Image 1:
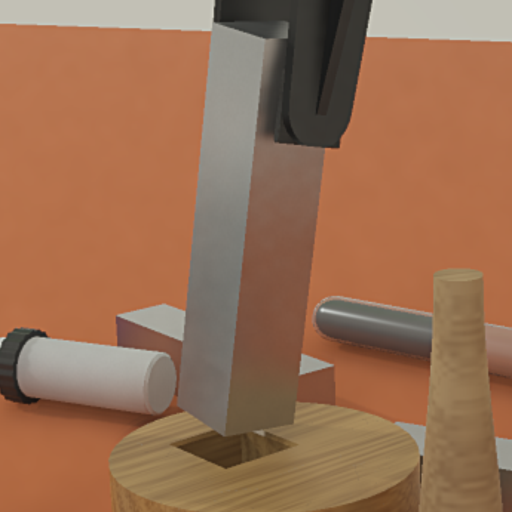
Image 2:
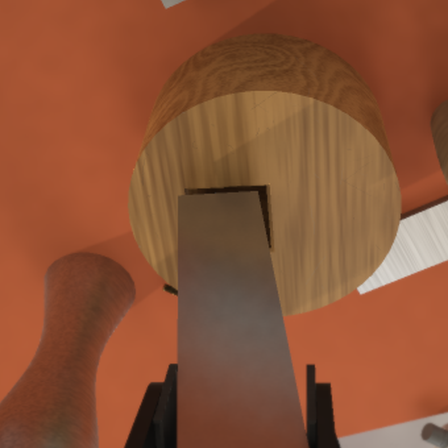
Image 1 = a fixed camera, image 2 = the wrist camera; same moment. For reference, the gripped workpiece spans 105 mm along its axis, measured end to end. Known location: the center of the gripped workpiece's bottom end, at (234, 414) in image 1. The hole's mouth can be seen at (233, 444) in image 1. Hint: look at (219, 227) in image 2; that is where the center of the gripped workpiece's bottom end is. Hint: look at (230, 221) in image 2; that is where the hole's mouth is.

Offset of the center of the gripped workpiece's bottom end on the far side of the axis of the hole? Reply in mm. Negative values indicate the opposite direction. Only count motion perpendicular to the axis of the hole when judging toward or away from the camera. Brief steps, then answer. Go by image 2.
Image 2: tip at (219, 227), hole at (230, 221)
Image 1: tip at (234, 414), hole at (233, 444)
Let g be the gap along the axis, d the offset away from image 2's camera, and s the offset to the right in image 2
s ≈ -3.0 mm
In image 2 it looks 2.1 mm out along the axis: 0.57 g + 0.82 d + 0.01 s = 2.1
In image 1 it looks 7.9 mm out along the axis: 0.93 g - 0.16 d - 0.32 s = 7.9
Solving: g = 7.1 mm, d = -2.3 mm
So: -2.3
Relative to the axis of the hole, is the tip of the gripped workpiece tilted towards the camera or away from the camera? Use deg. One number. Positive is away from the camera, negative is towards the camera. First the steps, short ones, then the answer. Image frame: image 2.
If it were straight, the gripped workpiece would be seen about 36° from end-on
It's seen about 30° from end-on
Its rear end leans 36 - 30 = 6° towards the camera, so its tip points away from the camera
So: 6
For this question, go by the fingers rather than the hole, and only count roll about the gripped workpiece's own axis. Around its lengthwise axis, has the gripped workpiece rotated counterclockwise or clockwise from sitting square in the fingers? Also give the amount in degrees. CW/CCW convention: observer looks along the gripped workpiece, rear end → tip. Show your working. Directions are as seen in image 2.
Across its tip, its midline runs from (180, 230) to (258, 225)
Square in the fingers, that would run from (180, 230) to (258, 224)
So it's rolled about 1° clockwise
So: Clockwise, 1 deg
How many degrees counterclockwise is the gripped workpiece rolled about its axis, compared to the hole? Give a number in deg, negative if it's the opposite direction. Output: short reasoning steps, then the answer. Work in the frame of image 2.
Across its tip, its midline runs from (180, 230) to (258, 225)
Matched to the hole, that would run from (180, 231) to (258, 223)
So it's rolled about 3° clockwise
So: -3
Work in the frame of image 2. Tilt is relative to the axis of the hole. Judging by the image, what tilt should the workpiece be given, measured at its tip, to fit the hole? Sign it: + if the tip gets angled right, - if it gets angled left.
6°
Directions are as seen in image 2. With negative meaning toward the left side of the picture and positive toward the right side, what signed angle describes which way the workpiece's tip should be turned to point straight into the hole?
+6°
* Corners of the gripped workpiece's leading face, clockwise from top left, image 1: (176, 405), (244, 394), (293, 424), (224, 436)
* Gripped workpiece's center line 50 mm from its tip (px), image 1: (253, 237)
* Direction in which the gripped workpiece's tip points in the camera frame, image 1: [-0.08, 0.95, 0.29]
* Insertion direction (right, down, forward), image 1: [0.05, 0.97, 0.24]
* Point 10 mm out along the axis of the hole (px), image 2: (229, 241)
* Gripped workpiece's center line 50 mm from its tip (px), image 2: (230, 335)
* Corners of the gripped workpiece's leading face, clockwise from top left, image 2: (178, 195), (257, 190), (259, 257), (183, 262)
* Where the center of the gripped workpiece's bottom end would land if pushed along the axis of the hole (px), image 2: (221, 213)
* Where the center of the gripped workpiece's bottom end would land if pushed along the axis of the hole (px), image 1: (236, 439)
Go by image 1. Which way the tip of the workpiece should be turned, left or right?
It should be turned to the right.
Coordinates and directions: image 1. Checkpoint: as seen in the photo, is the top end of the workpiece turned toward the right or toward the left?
right
